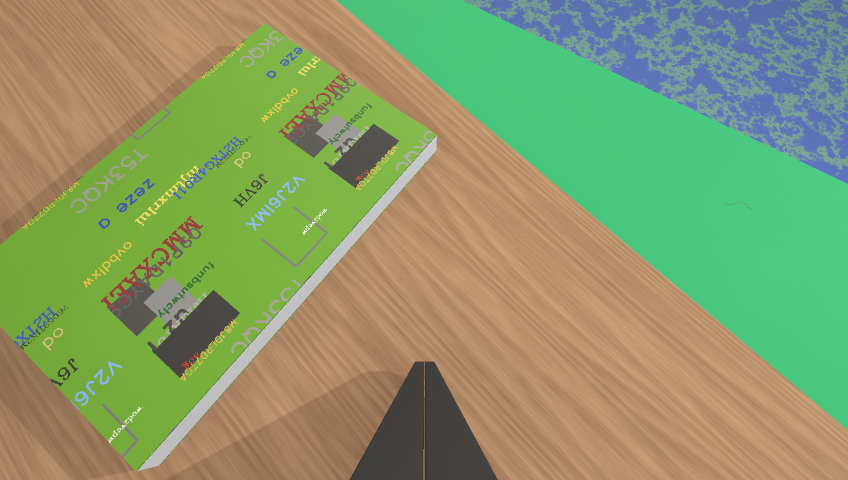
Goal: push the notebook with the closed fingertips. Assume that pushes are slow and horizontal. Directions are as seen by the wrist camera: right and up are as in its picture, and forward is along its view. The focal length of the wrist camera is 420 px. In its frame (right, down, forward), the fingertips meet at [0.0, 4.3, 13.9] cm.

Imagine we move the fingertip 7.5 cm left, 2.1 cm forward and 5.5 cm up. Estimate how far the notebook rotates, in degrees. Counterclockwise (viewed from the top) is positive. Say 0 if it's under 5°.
0

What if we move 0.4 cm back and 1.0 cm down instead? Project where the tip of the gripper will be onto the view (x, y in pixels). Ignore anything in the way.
[424, 405]

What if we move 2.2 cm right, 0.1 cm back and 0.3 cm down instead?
[493, 381]
